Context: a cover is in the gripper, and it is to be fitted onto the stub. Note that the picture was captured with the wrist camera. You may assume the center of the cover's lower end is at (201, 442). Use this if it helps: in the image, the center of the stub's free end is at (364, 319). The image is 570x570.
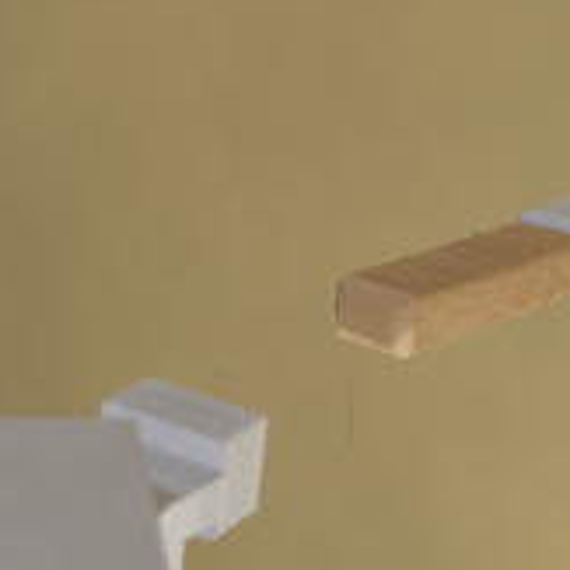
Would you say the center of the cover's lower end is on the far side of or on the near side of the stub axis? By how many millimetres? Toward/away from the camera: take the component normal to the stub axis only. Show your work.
Leading end at (201, 442), stub at (364, 319)
Gap along the axis ≈ 27.7 mm
Pushed straight on, it lands at (361, 382)
Its miss has a component of 24.7 px to the far side
Scale that way ≈ 6.51 px/mm
Offset = 24.7 / 6.51 = 3.8 mm
Answer: 3.8 mm to the far side

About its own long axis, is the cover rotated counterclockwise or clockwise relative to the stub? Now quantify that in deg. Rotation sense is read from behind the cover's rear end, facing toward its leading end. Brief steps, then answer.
Across its leading end, its midline runs from (143, 421) to (263, 464)
Matched to the stub, that would run from (143, 424) to (263, 461)
So it's rolled about 3° clockwise
Answer: 3° clockwise

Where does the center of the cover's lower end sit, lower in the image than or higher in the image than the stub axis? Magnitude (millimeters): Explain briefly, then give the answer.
Leading end at (201, 442), stub at (364, 319)
Gap along the axis ≈ 27.7 mm
Pushed straight on, it lands at (361, 382)
Its miss has a component of 57.4 px toward the bottom of the picture
Scale that way ≈ 8.34 px/mm
Offset = 57.4 / 8.34 = 6.9 mm
Answer: 6.9 mm lower

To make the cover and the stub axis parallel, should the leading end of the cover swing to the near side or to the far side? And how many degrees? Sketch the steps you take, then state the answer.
If it were straight, the cover would be seen about 48° from end-on
It's seen about 39° from end-on
Its rear end leans 48 - 39 = 9° to the near side, so its leading end points to the far side
Answer: 9° to the near side

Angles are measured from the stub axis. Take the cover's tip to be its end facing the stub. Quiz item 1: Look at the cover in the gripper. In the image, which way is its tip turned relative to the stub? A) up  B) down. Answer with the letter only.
A

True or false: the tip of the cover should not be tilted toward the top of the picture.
True

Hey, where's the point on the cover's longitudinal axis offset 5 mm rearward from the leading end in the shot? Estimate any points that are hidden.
(177, 458)

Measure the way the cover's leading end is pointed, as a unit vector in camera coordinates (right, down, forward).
[0.63, -0.35, 0.69]

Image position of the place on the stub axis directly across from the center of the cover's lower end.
(202, 375)

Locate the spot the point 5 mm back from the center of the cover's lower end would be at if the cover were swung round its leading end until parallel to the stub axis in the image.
(169, 454)
